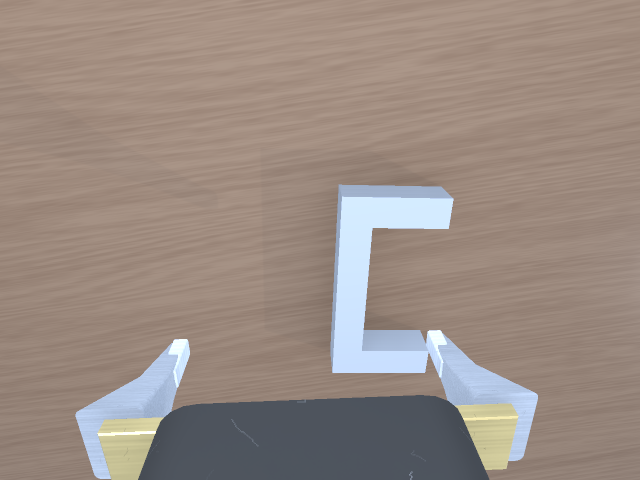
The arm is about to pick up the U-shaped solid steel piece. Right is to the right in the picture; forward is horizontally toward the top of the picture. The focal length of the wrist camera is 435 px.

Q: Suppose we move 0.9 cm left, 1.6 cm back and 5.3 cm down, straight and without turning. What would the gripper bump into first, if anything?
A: The table

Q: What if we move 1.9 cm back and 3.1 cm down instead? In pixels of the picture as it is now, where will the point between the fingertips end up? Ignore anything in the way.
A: (308, 334)
